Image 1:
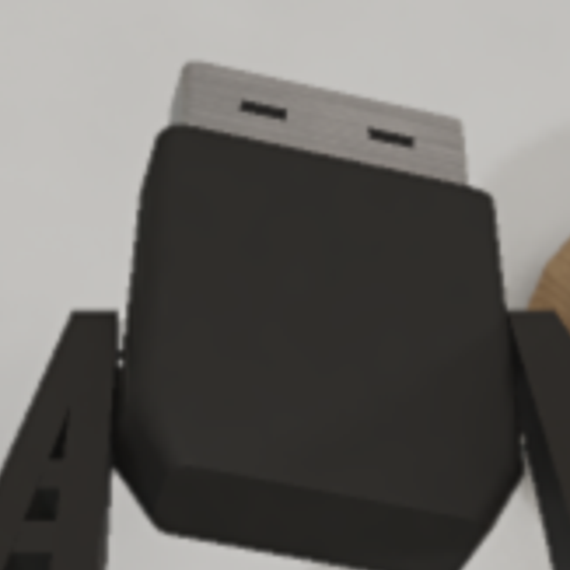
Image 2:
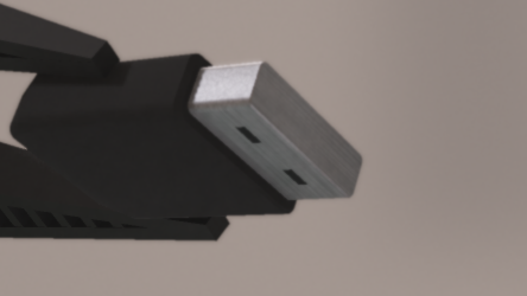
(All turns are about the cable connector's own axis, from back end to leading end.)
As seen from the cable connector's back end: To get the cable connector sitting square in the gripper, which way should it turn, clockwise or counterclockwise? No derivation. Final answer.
counterclockwise
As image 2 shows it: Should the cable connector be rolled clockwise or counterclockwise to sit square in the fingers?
clockwise
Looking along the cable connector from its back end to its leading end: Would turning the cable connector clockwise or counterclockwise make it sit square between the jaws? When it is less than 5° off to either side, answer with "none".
counterclockwise
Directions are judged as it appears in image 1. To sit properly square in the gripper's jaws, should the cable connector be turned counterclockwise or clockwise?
counterclockwise
